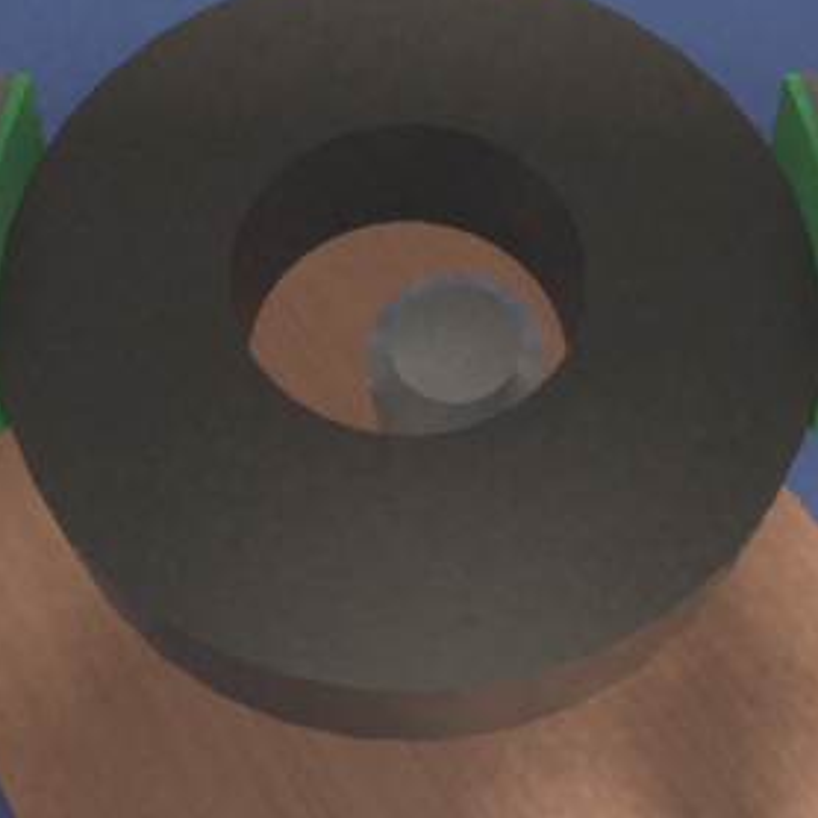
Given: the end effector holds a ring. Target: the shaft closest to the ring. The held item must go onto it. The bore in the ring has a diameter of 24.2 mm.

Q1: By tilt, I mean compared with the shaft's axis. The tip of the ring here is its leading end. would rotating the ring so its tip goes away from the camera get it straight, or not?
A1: yes

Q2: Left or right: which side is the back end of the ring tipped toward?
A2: Right

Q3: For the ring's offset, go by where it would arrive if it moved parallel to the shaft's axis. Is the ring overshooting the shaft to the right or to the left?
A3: left

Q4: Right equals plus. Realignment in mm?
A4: 4 mm

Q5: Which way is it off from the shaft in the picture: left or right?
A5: Left

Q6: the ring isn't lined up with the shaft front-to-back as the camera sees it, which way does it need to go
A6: back, away from the camera

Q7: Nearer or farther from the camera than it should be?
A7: nearer

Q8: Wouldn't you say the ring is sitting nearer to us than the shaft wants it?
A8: Yes
